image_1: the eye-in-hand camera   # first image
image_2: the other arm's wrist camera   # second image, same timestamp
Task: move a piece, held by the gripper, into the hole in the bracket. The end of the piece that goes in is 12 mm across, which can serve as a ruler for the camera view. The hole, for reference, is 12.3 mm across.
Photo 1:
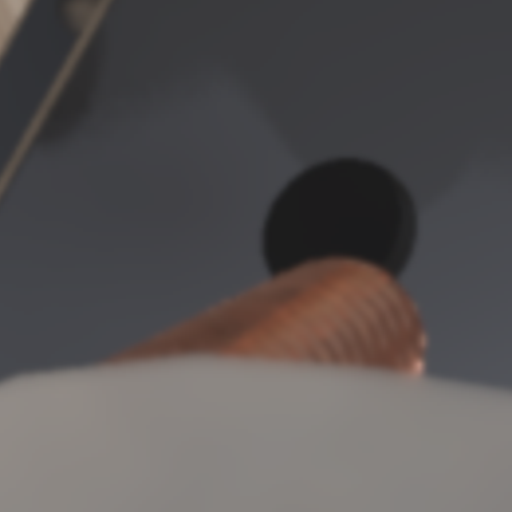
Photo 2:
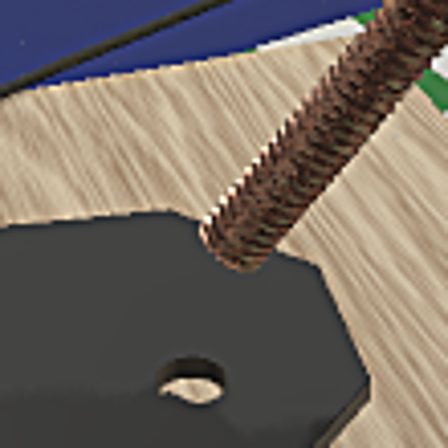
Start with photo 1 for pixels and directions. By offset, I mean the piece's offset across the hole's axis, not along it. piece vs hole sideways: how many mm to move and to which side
5.7 mm, right
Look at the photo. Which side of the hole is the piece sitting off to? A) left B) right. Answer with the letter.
A
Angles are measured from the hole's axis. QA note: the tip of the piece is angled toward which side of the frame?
Right
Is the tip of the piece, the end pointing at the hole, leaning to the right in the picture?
Yes
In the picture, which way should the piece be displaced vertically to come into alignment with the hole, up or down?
Up
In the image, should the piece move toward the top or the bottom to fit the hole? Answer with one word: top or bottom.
top
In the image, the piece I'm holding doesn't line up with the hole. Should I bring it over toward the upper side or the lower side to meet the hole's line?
upper
